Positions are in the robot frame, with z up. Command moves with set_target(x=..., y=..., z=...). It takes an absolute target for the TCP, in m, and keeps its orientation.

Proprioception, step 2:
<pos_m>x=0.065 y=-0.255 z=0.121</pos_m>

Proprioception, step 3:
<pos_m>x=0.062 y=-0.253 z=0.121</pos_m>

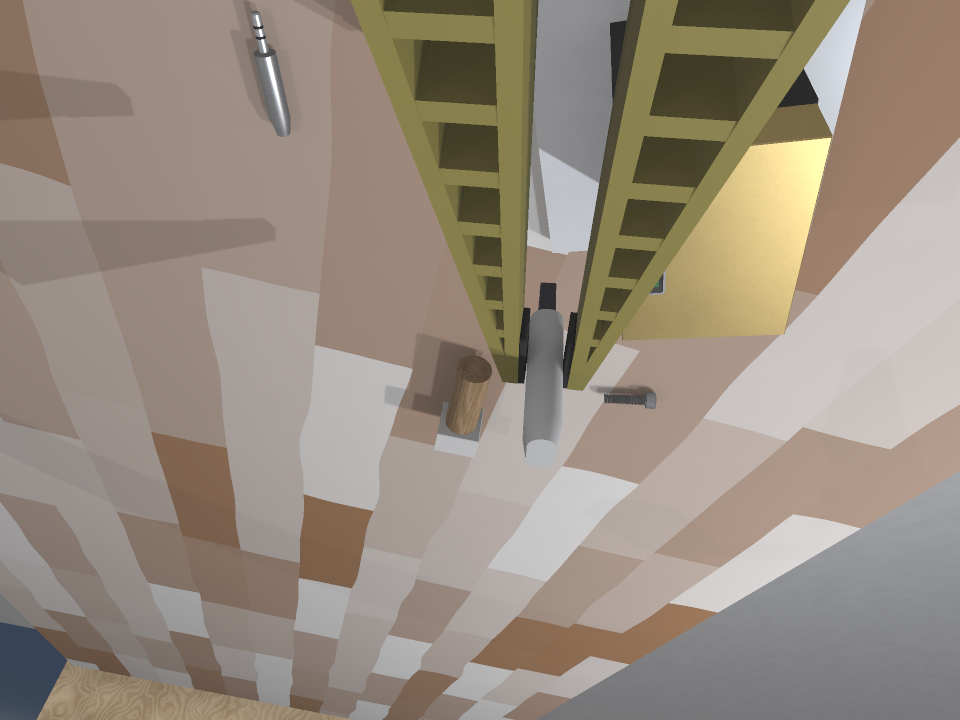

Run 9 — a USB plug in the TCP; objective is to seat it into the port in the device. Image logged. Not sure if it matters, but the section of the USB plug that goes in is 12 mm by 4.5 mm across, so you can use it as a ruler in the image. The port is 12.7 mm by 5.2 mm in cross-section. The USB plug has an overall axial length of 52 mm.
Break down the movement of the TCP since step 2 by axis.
x=-0.003 y=0.002 z=0.000

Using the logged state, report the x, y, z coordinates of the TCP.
x=0.062 y=-0.253 z=0.121

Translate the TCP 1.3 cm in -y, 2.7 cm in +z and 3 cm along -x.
set_target(x=0.032, y=-0.266, z=0.148)
